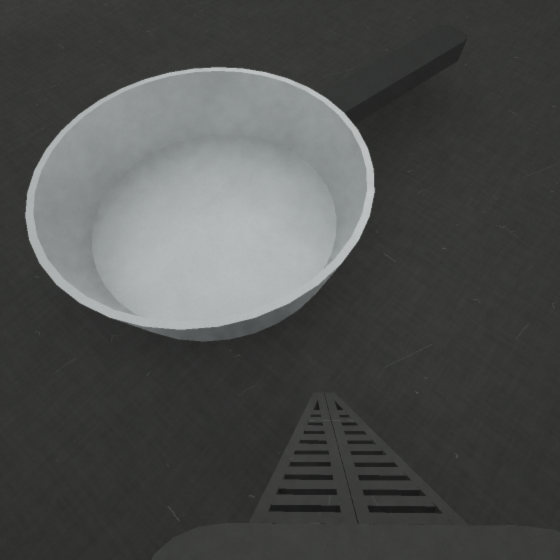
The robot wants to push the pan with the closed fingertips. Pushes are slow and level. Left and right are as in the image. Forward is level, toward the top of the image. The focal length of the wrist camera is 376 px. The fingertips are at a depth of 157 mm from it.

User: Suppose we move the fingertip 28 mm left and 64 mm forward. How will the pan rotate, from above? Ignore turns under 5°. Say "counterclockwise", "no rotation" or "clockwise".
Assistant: no rotation

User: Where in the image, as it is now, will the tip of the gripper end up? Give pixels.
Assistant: (261, 268)

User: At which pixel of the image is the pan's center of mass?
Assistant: (224, 200)

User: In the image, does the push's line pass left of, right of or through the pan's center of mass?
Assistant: Through it

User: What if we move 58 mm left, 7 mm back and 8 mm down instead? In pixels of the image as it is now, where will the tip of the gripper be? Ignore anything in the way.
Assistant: (187, 421)

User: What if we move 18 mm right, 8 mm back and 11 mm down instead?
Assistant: (363, 425)
